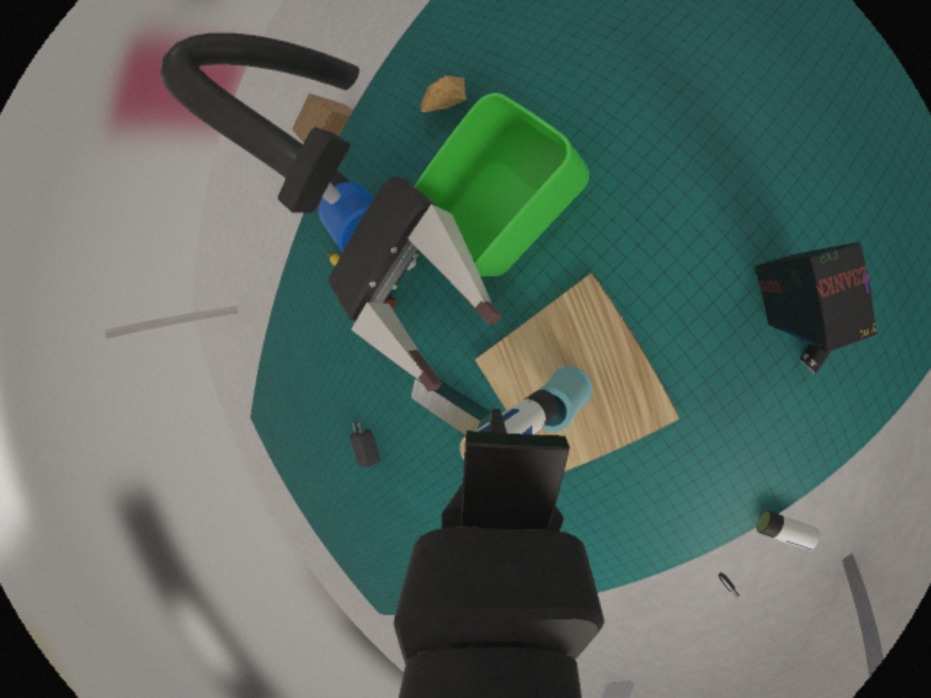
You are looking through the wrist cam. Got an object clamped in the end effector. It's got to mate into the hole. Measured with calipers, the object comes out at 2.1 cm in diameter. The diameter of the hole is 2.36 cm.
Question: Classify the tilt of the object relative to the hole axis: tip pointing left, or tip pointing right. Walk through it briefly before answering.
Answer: Tip at [544, 404]
30 mm back along its center line: [519, 423]
If it were straight, that would be at [526, 421]
The difference has a component of 6.9 px left
At about 1.62 px/mm, that's 6.9 / 1.62 = 4.3 mm
Its back end leans asin(4.3 / 30) = 8° that way, so its tip points right
Answer: right

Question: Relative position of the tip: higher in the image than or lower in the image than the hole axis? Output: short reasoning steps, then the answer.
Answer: Tip at [544, 404], hole at [550, 410]
Gap along the axis ≈ 4.6 mm
Pushed straight in, it lands at [546, 401]
Its miss has a component of 7.6 px up in the image
Scale that way ≈ 1.38 px/mm
Offset = 7.6 / 1.38 = 5.5 mm
Answer: higher
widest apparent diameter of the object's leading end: 32 px
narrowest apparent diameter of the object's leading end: 25 px
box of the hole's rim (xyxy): [533, 393, 566, 426]
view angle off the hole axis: 29 degrees
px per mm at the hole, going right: 1.4
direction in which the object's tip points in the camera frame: [0.66, -0.24, 0.71]
